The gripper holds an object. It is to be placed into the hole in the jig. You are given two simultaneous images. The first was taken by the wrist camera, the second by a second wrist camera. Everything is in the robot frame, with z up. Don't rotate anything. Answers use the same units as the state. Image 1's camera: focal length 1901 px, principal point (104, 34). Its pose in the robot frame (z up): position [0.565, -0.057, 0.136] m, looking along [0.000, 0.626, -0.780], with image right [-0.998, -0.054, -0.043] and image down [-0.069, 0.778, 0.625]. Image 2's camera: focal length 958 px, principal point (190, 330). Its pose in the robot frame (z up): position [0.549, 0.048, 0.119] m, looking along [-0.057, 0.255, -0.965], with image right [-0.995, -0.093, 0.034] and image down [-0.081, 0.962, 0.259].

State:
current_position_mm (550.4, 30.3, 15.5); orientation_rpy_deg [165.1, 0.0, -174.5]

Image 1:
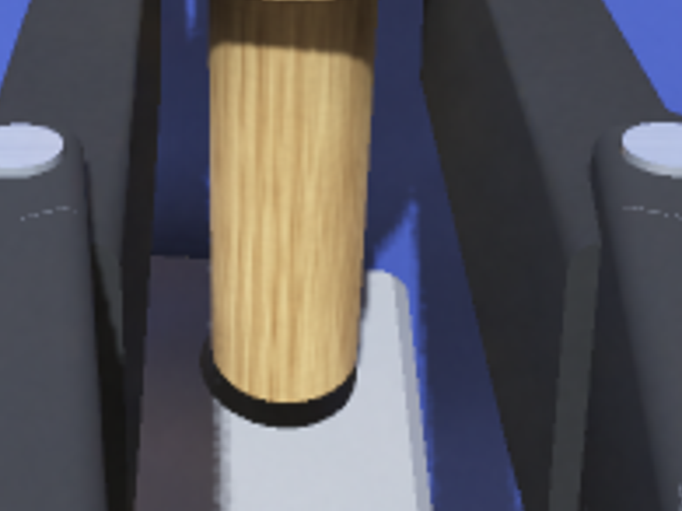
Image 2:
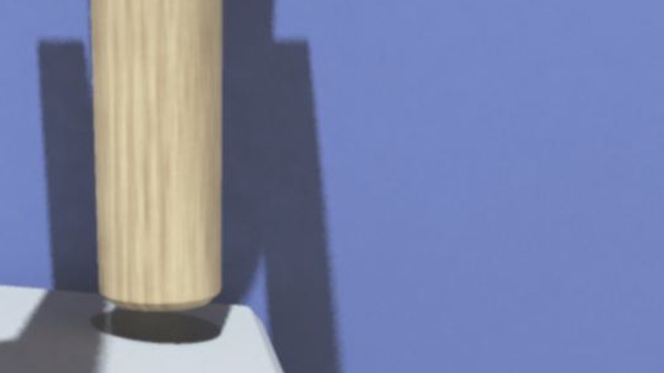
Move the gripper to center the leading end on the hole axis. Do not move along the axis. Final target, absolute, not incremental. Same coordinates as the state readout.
(550.5, 30.3, 14.0)
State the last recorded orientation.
[165.1, 0.0, -174.5]
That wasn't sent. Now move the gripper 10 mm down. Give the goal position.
(550.4, 30.3, 5.5)
